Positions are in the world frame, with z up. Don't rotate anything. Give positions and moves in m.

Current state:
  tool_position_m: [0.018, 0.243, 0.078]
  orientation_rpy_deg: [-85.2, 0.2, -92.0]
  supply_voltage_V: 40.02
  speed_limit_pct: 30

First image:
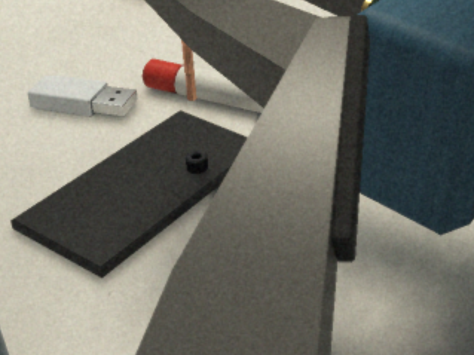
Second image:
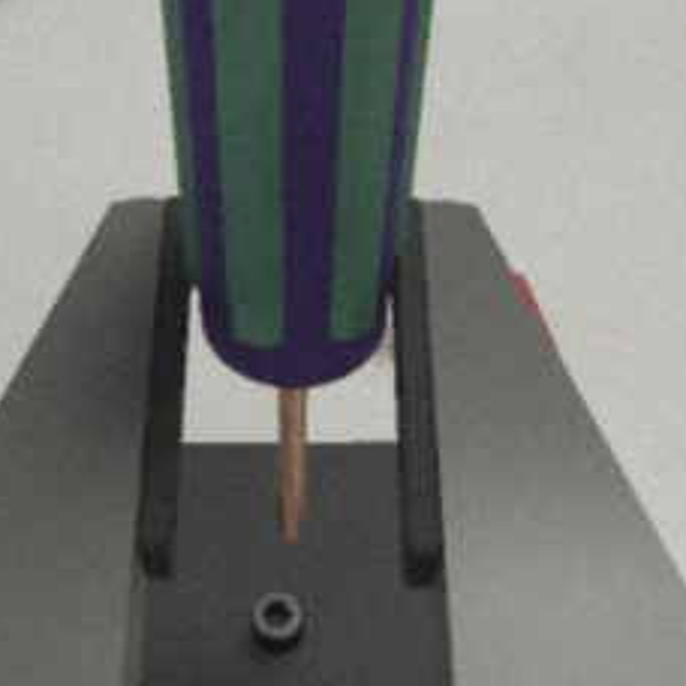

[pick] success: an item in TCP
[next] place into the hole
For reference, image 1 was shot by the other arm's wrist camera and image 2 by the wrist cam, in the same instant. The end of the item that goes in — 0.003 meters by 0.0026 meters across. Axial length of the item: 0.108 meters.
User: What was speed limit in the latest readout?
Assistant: 30%

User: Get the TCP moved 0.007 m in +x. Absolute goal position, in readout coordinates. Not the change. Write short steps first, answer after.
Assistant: Now at [0.018, 0.243, 0.078]
Move by [0.007, 0.000, 0.000]
x: 0.018 + 0.007 = 0.025
y: 0.243 + 0.000 = 0.243
z: 0.078 + 0.000 = 0.078
So: [0.025, 0.243, 0.078]
